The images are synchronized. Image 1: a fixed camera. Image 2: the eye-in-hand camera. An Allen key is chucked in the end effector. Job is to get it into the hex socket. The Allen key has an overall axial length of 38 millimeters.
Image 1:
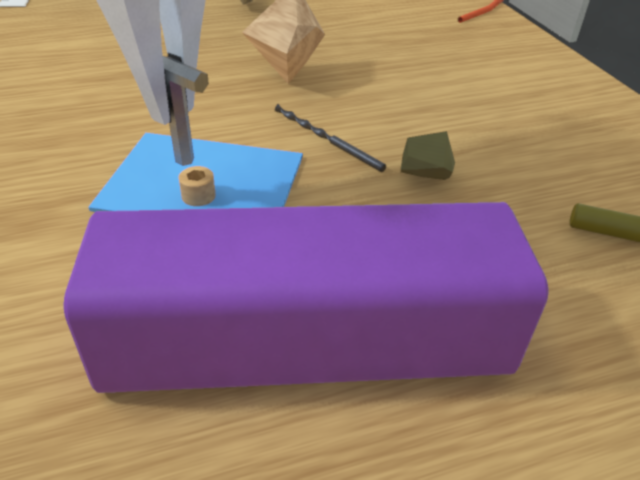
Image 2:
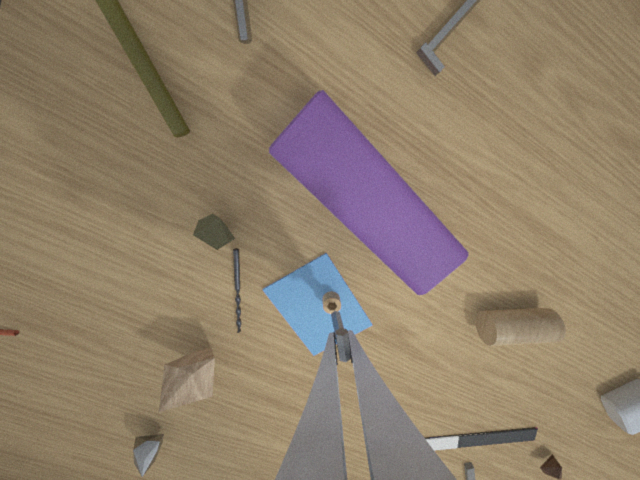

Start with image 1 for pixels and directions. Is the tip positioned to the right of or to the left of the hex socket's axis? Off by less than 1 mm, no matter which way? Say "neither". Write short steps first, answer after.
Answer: Tip at (184, 160), hex socket at (196, 175)
Gap along the axis ≈ 5.7 mm
Pushed straight in, it lands at (186, 174)
Its miss has a component of 8.9 px to the left
Scale that way ≈ 2.91 px/mm
Offset = 8.9 / 2.91 = 3.1 mm
Answer: Left
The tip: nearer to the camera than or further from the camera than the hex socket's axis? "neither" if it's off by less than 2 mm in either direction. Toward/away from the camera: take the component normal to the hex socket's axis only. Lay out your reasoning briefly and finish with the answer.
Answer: Image 1: tip at (184, 160), hex socket at (196, 175)
Image 2: tip at (335, 314), hex socket at (332, 306)
Let g be the gap along the axis, d the offset away from image 1's camera, and s the offset to the right in image 1
s ≈ -3.1 mm
In image 1 it looks 5.3 mm out along the axis: 0.82 g + 0.57 d + 0.01 s = 5.3
In image 2 it looks 1.6 mm across the axis (right is positive): -0.66 d - 0.75 s = 1.6
Solving: g = 5.7 mm, d = 1.1 mm
Answer: neither
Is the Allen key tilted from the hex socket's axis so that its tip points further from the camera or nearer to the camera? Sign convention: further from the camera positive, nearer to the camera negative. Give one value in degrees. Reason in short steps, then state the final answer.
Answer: Tip at (184, 160)
30 mm back along its center line: (173, 83)
If it were straight, that would be at (173, 80)
The difference has a component of 3.3 px nearer to the camera
At about 1.5 px/mm, that's 3.3 / 1.5 = 2.2 mm
Its tail end leans asin(2.2 / 30) = 4° that way, so its tip points further from the camera
Answer: 4
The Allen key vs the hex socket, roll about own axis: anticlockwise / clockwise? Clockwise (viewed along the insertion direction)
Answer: Clockwise
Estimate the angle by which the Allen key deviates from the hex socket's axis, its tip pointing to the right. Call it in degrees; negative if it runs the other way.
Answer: 0
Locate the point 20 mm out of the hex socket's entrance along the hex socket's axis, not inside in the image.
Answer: (189, 125)
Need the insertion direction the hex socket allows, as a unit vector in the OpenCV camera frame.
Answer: [-0.03, 0.75, 0.66]
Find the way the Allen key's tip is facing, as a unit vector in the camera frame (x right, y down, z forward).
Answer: [-0.04, 0.70, 0.72]
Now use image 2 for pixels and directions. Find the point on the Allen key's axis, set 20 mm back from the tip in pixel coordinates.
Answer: (340, 334)
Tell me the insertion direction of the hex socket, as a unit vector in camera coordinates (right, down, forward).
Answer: [-0.05, -0.32, 0.95]
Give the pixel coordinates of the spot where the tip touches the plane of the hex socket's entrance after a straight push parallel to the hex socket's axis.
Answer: (334, 309)
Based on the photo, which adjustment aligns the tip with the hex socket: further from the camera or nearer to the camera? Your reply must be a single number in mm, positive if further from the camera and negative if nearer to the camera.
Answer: -2.9
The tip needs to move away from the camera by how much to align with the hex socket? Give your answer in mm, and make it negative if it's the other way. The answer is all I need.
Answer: -2.9
